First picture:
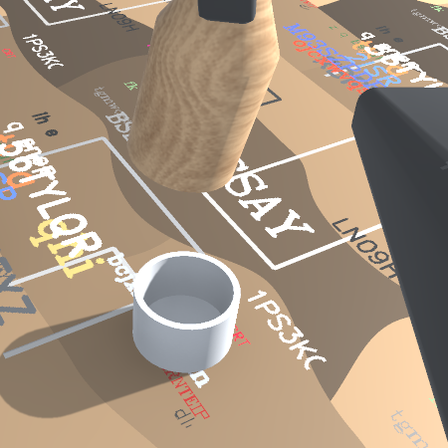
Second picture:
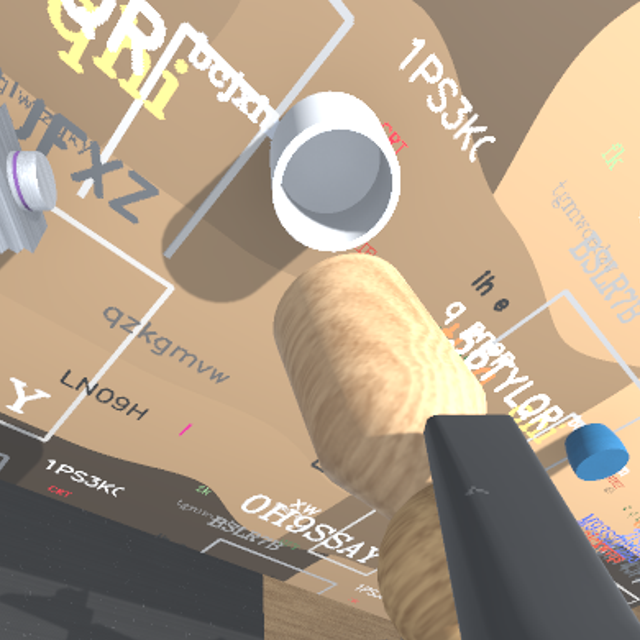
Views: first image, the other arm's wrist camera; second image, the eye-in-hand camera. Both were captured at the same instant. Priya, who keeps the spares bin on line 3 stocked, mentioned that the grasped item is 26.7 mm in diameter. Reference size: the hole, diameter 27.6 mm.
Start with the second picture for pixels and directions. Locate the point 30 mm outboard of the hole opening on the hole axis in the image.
(352, 252)
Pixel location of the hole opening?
(336, 191)
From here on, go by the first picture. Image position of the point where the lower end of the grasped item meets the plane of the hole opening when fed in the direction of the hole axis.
(169, 292)
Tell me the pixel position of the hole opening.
(187, 288)
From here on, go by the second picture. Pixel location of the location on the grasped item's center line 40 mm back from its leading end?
(426, 478)
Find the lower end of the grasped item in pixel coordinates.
(341, 318)
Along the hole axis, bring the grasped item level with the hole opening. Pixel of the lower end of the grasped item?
(318, 205)
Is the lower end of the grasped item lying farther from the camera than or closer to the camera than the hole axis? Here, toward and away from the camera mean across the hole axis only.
farther
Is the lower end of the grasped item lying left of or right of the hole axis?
left
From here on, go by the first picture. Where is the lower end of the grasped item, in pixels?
(181, 156)
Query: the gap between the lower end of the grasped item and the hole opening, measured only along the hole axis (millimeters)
48.3 mm
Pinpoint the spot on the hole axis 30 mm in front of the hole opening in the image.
(195, 210)
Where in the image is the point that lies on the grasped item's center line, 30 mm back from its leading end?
(216, 43)
